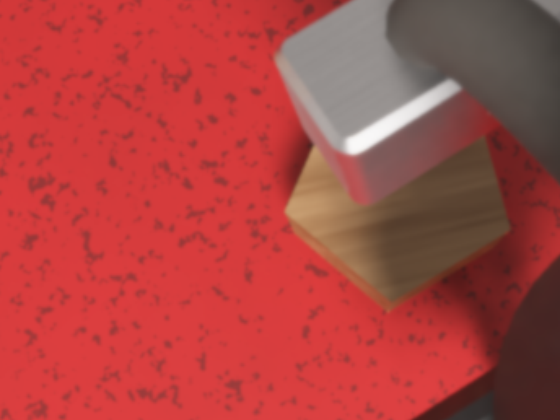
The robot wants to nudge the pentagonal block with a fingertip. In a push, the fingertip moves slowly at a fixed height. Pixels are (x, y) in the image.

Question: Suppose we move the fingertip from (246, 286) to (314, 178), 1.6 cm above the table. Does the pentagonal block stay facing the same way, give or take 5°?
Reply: No.

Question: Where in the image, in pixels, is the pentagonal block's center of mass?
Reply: (397, 198)
